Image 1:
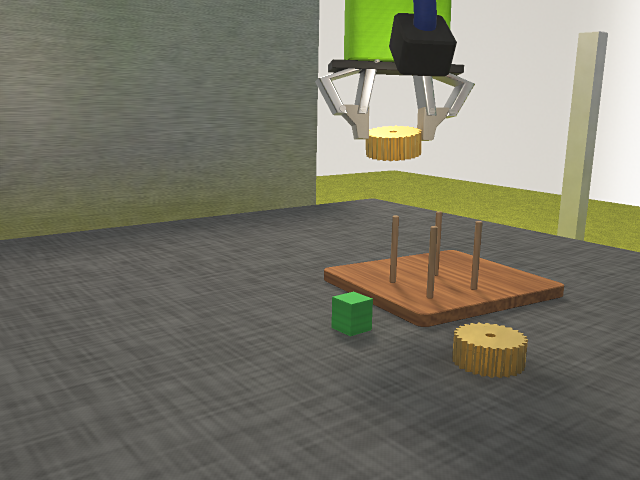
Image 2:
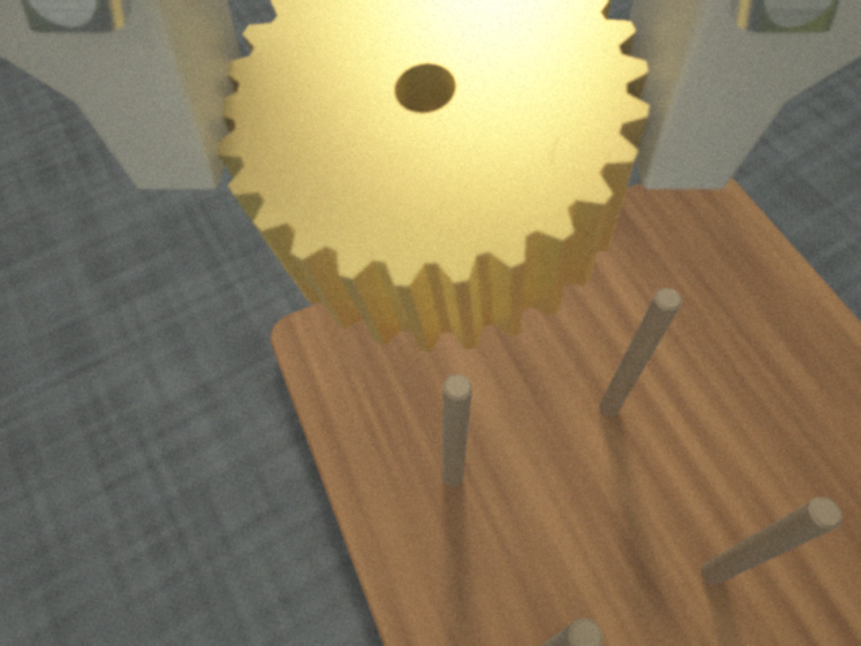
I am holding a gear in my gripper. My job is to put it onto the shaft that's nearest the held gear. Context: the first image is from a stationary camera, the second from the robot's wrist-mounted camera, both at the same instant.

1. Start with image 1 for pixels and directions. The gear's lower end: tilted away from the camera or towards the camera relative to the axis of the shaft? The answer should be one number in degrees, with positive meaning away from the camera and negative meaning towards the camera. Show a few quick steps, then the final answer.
If it were straight, the gear would be seen about 85° from end-on
It's seen about 75° from end-on
Its tail end leans 85 - 75 = 10° towards the camera, so its lower end points away from the camera
Answer: 10
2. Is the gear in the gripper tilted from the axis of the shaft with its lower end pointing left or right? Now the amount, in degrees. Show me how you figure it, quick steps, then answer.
Lower end at [393, 154]
10 mm back along its center line: [393, 140]
If it were straight, that would be at [394, 140]
The difference has a component of 0.7 px left
At about 1.36 px/mm, that's 0.7 / 1.36 = 0.5 mm
Its tail end leans asin(0.5 / 10) = 3° that way, so its lower end points right
Answer: 3 degrees right
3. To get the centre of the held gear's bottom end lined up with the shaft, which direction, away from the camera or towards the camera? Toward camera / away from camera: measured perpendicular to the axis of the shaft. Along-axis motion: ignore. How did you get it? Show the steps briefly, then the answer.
Image 1: lower end at [393, 154], shaft at [395, 216]
Image 2: lower end at [441, 186], shaft at [457, 385]
Let g be the gap along the axis, d the offset away from image 1's camera, and s the offset to the right in image 1
s ≈ -3.9 mm
In image 1 it looks 46.0 mm out along the axis: 0.98 g + 0.18 d = 46.0
In image 2 it looks 23.2 mm out along the axis: 0.42 g + 0.89 d - 0.16 s = 23.2
Solving: g = 46.3 mm, d = 3.5 mm
Answer: towards
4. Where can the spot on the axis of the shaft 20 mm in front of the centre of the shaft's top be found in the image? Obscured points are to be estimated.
[397, 189]
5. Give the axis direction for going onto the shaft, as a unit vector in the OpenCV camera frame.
[-0.02, 0.97, 0.22]
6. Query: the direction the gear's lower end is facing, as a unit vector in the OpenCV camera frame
[0.05, 0.93, 0.38]
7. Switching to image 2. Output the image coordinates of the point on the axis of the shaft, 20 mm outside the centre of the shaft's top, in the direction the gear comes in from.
[461, 328]
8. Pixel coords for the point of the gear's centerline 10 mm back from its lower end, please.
[432, 133]
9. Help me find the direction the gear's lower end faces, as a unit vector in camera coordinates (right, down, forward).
[0.10, 0.37, 0.93]
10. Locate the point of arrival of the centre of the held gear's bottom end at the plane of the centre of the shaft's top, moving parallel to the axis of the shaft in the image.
[440, 363]
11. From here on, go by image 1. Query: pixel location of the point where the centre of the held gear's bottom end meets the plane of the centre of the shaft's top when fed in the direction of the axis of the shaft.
[390, 214]
